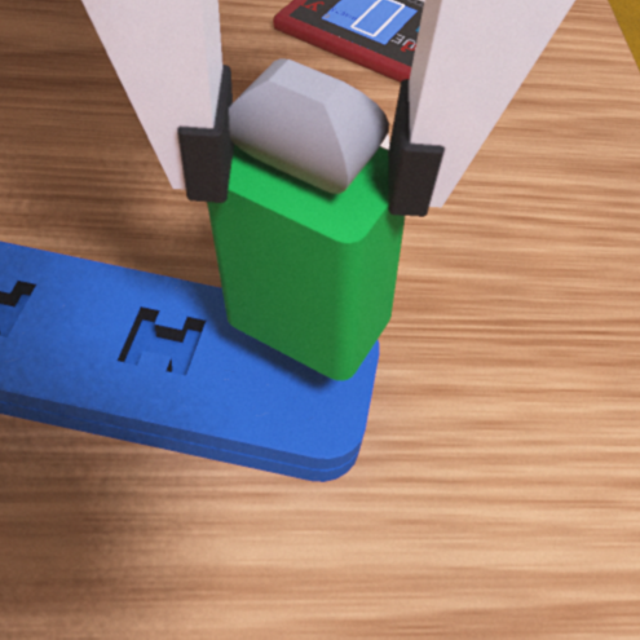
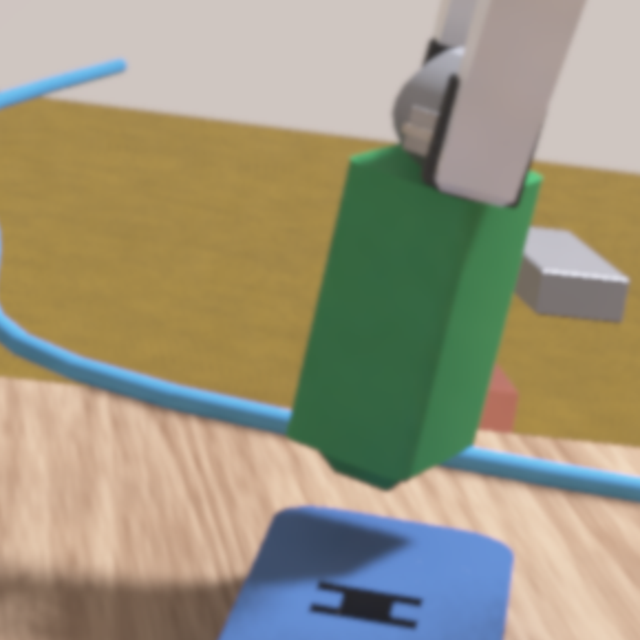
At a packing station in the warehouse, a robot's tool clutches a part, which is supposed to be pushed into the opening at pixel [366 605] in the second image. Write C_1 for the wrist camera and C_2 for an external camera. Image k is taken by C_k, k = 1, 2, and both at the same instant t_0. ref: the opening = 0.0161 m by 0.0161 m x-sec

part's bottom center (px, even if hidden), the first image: [309, 330]
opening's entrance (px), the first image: [162, 340]
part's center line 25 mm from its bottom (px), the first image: [308, 263]
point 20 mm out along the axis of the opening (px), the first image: [156, 285]
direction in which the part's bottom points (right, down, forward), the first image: [-0.03, 0.56, 0.83]
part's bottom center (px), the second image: [372, 476]
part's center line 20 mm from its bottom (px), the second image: [401, 359]
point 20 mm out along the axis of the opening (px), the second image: [386, 477]
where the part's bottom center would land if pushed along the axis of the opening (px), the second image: [362, 540]
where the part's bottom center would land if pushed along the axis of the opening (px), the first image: [306, 357]

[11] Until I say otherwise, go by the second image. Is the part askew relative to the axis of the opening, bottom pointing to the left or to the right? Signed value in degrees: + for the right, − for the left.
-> -4.7

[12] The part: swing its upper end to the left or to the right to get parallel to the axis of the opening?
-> left

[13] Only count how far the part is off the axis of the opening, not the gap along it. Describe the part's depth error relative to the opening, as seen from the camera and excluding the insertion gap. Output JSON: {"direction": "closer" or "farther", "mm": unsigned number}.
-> {"direction": "farther", "mm": 33.3}

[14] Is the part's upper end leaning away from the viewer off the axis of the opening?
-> no

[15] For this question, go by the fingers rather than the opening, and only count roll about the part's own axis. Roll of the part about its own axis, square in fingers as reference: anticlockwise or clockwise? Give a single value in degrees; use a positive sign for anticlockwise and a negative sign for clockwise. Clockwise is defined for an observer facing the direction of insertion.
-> -28.8

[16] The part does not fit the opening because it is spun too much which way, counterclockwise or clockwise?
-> clockwise

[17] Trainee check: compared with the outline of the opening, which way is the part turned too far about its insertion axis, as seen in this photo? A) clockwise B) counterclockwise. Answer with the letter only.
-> A

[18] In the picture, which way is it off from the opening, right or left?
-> left

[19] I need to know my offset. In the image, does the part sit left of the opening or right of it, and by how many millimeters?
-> Left of it, 2.2 mm
